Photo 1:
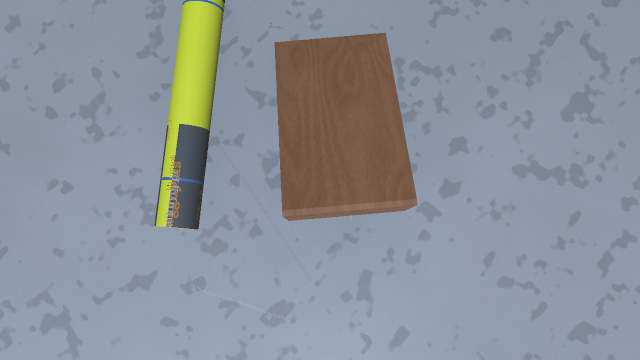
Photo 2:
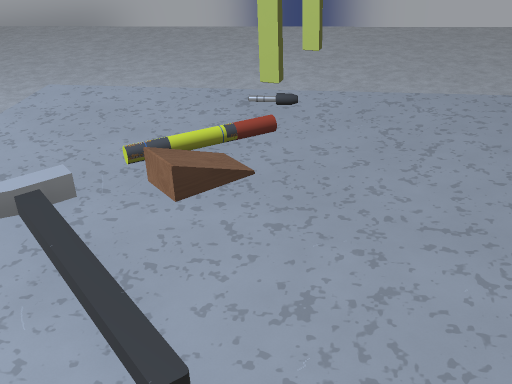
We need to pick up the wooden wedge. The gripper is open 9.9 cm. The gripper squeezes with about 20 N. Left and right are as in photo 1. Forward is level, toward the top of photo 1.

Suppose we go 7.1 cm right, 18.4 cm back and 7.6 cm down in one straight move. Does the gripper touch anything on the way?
Yes.
